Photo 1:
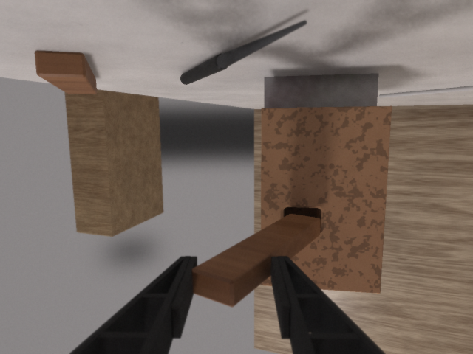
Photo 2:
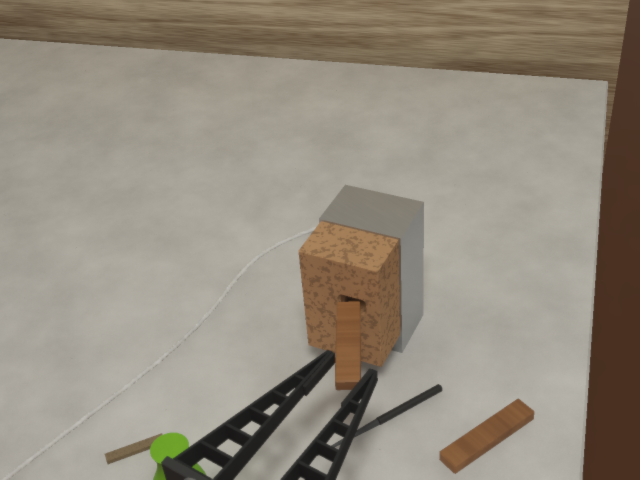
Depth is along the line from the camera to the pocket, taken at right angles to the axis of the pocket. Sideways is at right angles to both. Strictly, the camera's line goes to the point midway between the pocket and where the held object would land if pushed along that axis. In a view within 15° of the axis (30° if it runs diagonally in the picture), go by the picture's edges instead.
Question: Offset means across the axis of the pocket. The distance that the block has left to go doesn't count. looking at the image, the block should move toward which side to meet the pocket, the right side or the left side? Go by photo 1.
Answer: the left side
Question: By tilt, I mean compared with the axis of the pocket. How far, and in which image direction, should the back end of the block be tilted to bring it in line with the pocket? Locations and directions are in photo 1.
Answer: 24° to the right
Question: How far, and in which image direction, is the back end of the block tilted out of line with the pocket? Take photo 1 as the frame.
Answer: 24° to the left
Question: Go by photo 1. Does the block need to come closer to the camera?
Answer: Yes.
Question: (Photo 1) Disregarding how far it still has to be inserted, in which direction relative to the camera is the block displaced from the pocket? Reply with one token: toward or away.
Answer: away
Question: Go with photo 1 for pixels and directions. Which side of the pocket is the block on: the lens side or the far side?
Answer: the far side
